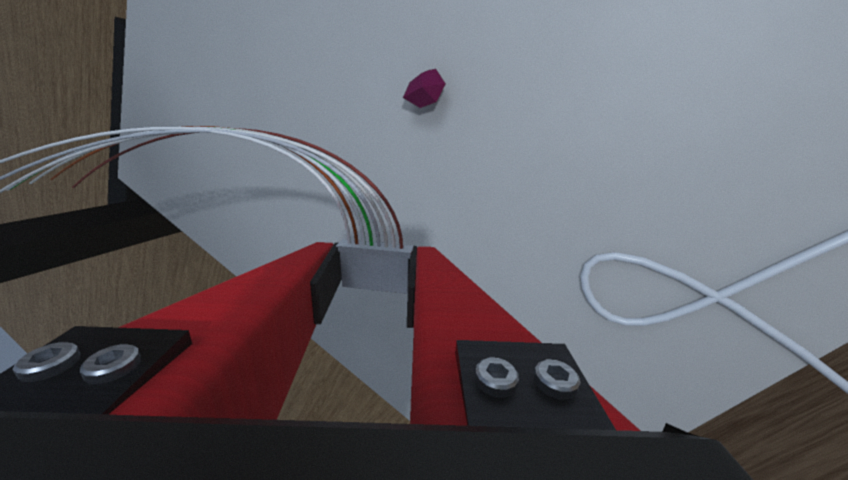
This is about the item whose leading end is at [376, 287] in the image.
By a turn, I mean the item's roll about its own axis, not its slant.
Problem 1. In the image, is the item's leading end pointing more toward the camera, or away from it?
Away

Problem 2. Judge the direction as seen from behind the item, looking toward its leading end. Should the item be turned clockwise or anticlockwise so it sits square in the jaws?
Anticlockwise

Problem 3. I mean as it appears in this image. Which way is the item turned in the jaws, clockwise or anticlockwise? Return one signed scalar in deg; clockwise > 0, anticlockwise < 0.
8
